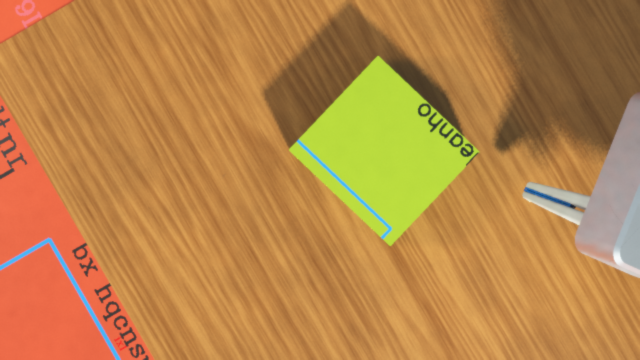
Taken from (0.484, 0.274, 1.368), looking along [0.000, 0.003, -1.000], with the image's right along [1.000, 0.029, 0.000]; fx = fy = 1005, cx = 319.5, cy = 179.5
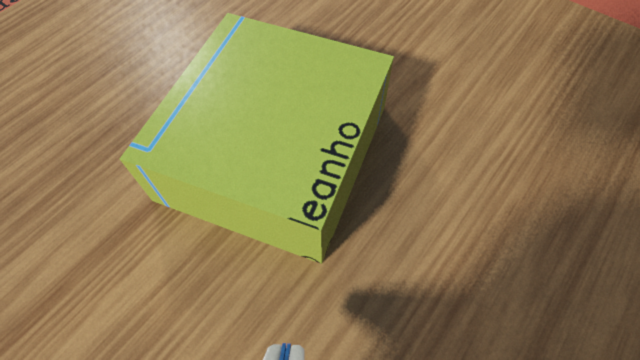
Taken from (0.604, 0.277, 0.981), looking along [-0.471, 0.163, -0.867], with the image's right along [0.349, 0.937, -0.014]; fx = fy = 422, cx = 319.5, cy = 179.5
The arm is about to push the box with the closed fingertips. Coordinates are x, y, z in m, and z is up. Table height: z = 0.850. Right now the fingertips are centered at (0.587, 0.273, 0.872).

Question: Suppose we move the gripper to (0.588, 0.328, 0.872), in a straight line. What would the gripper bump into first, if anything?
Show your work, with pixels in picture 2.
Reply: Path of the gripper's tip: (286, 352) to (488, 275)
Height above the table: 0.022 m to 0.022 m
Nothing is in the way.
Answer: Nothing

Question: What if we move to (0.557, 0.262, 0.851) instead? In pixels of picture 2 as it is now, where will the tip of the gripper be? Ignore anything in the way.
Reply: (228, 278)

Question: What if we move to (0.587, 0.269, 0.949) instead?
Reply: (161, 235)
